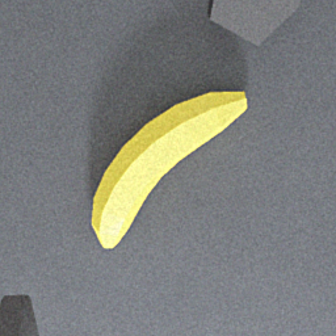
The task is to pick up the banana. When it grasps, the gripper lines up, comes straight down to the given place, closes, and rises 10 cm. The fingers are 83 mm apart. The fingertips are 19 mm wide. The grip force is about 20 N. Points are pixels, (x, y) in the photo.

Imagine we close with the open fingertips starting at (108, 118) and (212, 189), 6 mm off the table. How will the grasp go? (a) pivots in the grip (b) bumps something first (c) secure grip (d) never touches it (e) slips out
c
